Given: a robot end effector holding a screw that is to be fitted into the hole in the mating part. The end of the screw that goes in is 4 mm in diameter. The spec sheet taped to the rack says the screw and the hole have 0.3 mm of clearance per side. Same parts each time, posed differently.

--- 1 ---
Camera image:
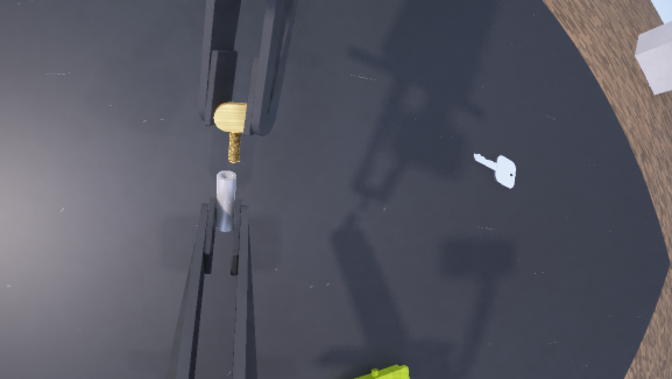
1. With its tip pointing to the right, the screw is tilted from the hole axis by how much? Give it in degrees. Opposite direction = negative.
0
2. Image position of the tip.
(234, 160)

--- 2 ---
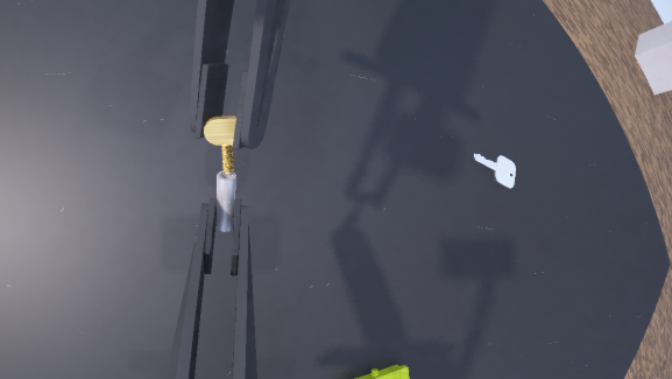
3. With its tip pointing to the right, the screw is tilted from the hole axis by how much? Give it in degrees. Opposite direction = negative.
6
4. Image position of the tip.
(228, 171)

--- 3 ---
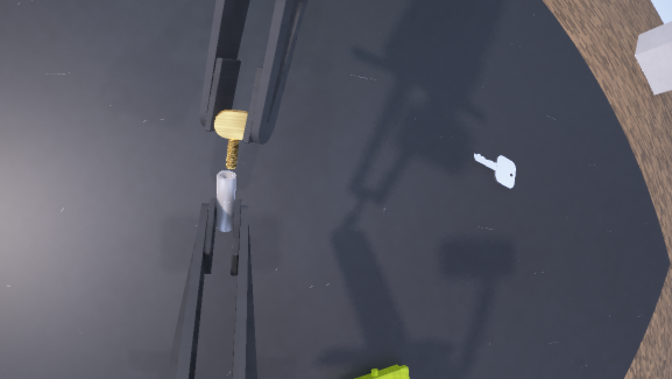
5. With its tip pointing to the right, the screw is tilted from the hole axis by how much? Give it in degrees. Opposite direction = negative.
-3
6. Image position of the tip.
(231, 167)

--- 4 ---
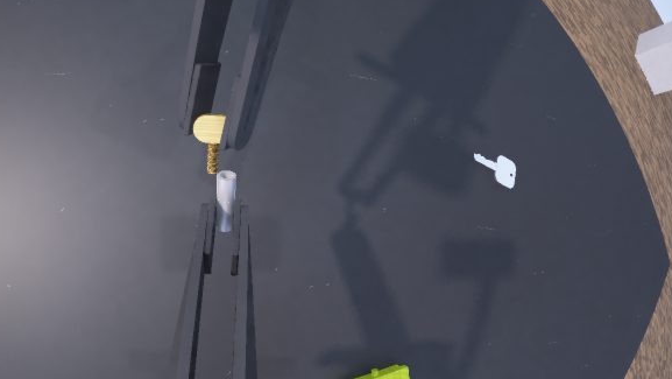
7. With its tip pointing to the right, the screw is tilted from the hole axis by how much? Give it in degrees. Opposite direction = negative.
-1
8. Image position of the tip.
(212, 172)

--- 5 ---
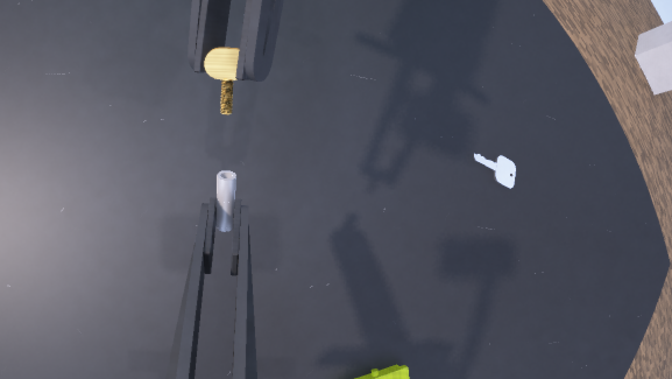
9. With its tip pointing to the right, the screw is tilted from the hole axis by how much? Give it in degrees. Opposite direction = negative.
0
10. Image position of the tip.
(226, 112)

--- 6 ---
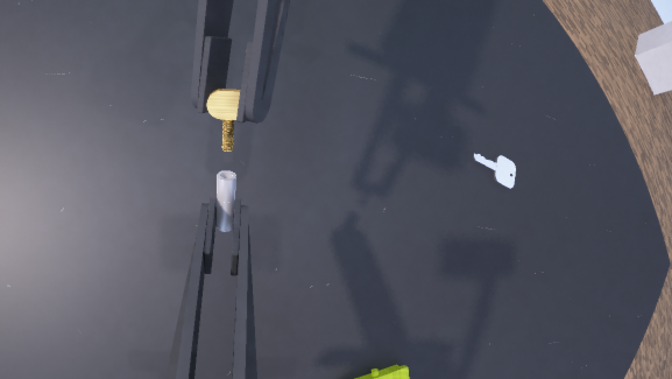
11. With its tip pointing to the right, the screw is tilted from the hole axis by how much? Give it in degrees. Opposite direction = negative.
0
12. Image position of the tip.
(227, 149)

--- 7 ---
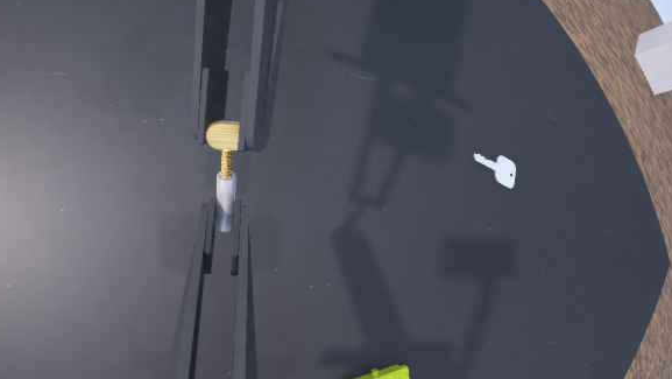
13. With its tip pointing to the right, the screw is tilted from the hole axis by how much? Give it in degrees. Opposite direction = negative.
-1
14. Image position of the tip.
(226, 175)

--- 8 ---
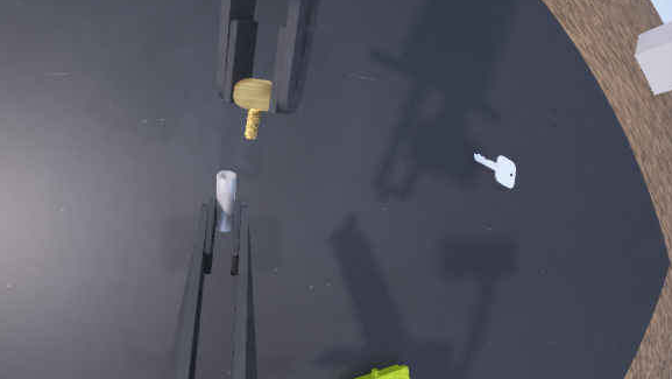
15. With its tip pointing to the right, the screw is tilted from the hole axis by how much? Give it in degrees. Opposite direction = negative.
-4
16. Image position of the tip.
(250, 135)
